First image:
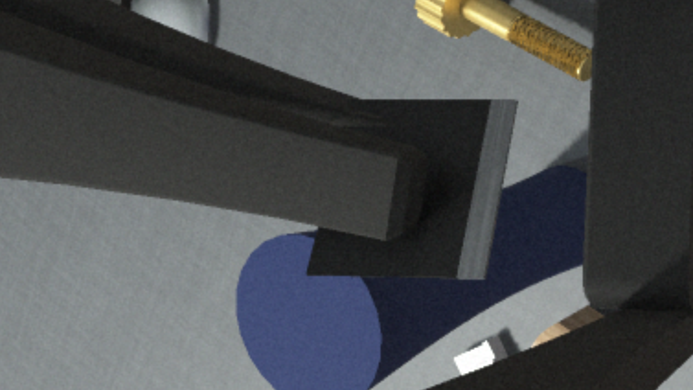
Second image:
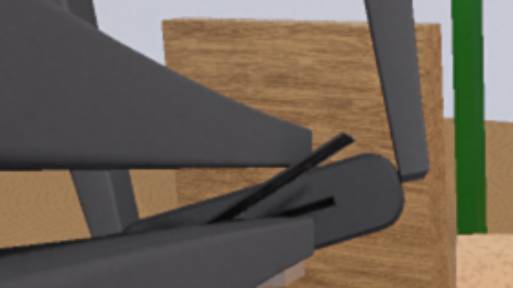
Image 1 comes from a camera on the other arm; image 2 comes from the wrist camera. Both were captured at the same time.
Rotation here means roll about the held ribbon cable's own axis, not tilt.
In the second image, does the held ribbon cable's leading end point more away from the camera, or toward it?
Away

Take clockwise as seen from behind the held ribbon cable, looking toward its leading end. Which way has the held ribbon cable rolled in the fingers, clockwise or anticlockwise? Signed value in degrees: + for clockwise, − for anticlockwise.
-32.0

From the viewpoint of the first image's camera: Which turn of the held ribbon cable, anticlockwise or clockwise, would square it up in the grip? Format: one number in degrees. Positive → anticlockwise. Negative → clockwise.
32.0

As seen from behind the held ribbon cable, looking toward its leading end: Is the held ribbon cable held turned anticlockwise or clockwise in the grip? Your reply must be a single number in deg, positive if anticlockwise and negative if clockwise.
32.0
